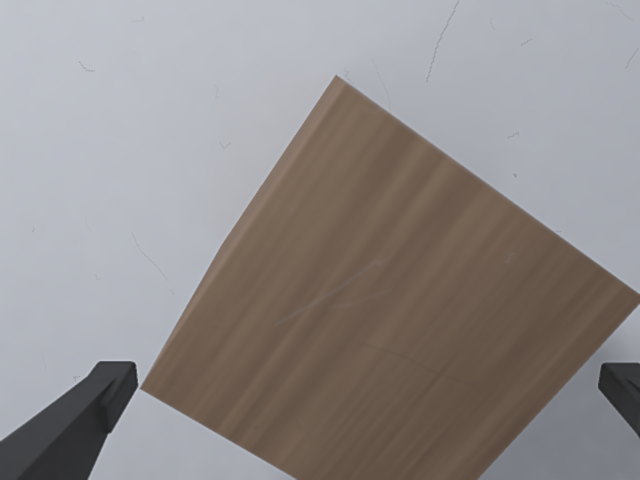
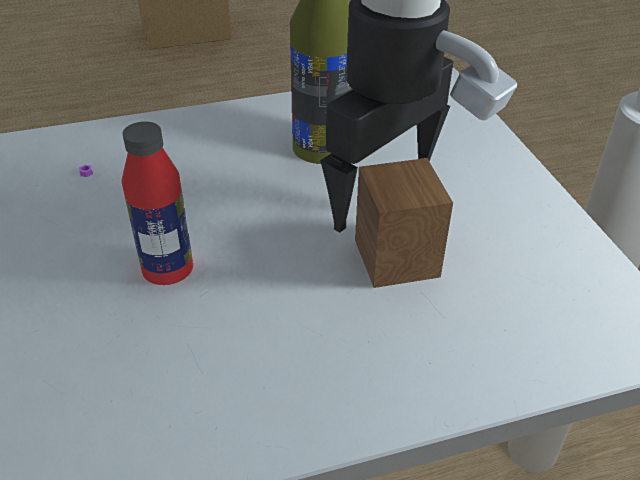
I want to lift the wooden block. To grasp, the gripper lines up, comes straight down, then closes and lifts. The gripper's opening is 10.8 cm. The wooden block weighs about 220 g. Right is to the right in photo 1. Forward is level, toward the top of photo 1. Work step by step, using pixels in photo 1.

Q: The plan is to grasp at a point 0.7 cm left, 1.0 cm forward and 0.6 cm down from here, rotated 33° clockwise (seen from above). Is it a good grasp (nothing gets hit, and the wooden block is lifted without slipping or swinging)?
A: Open fingertips: (136, 206) and (515, 432)
Their height above the table: 5.5 cm
Way in: clear.
The fingers overlap it by 3.3 cm from their tips.
Width at the pads: 6.3 cm
Once gripped, the pads press on it head-on.
Weight: about 220 g
Center of mass: (367, 264), 1.4 cm horizontally from the middle of where it's gripped
The pads can hold that.
Answer: Yes
